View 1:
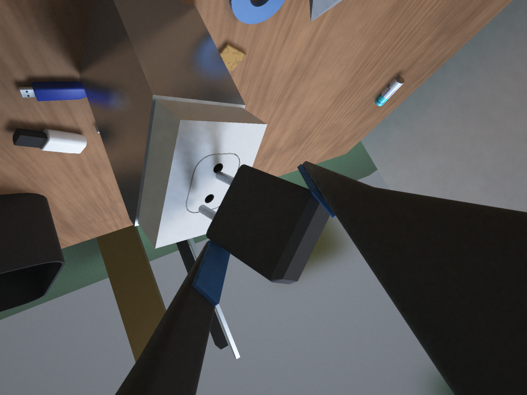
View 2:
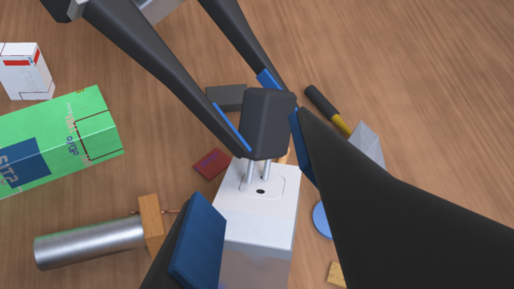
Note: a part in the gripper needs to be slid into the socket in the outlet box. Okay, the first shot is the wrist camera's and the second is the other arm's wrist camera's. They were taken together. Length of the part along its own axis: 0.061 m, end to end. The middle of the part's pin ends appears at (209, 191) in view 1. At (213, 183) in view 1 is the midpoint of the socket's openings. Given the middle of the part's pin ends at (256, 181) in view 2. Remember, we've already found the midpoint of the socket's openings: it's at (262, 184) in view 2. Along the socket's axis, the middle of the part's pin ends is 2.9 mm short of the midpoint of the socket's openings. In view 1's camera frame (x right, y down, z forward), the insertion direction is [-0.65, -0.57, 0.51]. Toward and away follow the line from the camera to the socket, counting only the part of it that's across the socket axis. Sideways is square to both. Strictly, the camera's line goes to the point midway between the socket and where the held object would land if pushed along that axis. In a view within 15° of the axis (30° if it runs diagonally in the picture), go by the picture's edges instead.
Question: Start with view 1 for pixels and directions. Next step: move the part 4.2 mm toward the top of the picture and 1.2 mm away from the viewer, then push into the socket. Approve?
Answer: No. Swing the part's back end 12° toward the bottom of the picture and 8° away from the viewer, pivoting on its tip. Turn it 28° anticlockwise, as seen from its back end. Then make that move, and slide it straight in.
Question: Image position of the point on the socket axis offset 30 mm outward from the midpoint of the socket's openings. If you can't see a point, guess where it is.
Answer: (249, 218)
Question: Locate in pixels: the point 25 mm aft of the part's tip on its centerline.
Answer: (243, 209)
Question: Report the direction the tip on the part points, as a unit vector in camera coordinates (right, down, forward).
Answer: [-0.73, -0.34, 0.59]
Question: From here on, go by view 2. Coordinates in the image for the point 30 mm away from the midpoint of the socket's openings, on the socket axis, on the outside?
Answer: (267, 143)
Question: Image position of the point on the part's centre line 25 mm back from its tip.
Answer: (263, 144)
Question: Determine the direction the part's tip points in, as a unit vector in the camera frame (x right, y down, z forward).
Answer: [-0.16, 0.97, 0.18]
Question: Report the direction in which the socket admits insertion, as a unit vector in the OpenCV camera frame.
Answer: [-0.09, 0.90, 0.42]
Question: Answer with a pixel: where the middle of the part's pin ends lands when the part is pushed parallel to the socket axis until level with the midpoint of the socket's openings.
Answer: (256, 185)
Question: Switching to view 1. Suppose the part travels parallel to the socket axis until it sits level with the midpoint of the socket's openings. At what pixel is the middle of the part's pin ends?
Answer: (206, 188)
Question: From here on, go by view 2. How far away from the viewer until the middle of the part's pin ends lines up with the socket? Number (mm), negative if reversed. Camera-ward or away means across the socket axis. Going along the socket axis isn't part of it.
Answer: 2.0
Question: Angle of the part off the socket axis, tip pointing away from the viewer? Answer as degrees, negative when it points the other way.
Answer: -15
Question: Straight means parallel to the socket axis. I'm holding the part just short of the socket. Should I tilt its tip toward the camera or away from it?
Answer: Away from the camera.
